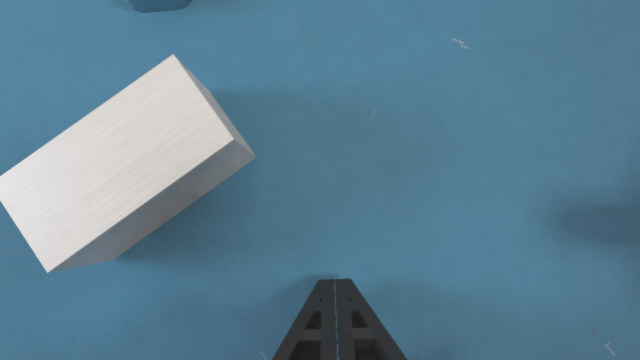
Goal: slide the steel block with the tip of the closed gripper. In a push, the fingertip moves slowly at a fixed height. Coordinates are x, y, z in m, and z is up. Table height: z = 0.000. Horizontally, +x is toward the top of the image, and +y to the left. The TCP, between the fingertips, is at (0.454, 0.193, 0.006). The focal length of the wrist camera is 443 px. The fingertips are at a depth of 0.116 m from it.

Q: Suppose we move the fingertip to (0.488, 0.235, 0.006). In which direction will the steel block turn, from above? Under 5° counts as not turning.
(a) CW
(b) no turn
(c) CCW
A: c

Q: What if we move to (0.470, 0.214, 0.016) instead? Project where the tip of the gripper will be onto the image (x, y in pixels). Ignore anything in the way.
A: (248, 234)
